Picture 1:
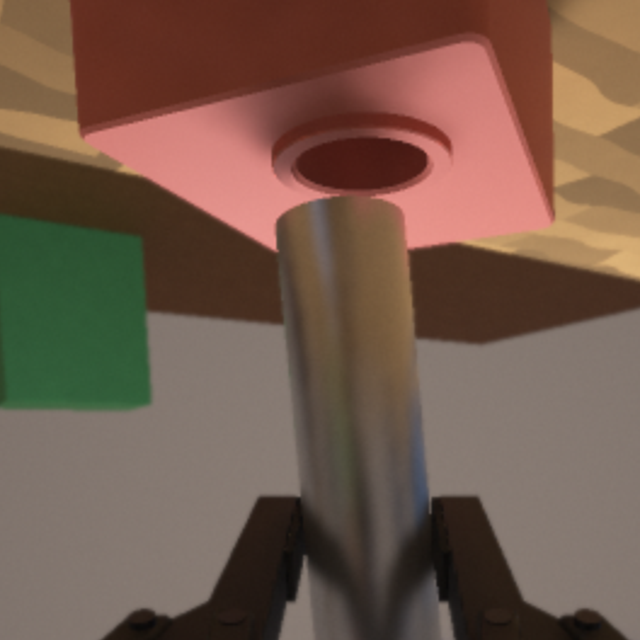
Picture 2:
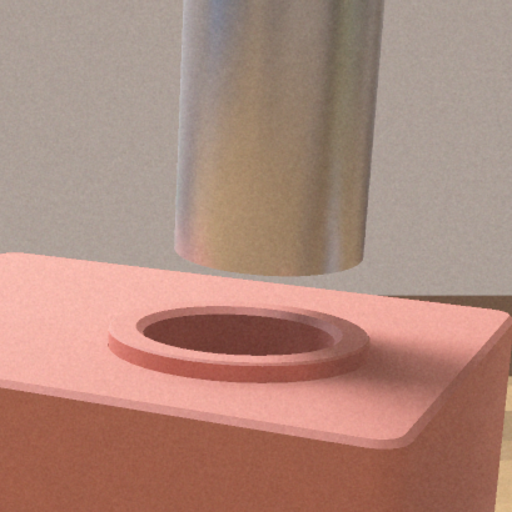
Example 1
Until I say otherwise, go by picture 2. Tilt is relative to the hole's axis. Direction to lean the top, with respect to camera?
Away from the camera.

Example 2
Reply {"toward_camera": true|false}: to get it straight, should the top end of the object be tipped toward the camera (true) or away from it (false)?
{"toward_camera": false}

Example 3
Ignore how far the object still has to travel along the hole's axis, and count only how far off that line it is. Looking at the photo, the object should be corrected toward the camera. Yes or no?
Yes

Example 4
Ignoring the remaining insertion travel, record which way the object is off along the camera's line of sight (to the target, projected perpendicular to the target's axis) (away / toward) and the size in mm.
Away, 4.1 mm

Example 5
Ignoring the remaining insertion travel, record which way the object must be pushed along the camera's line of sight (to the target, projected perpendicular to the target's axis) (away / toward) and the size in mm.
Toward, 4.1 mm

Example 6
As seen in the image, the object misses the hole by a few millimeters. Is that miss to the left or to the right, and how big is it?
To the right, 4.0 mm

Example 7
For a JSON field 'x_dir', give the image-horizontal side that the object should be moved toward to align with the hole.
left
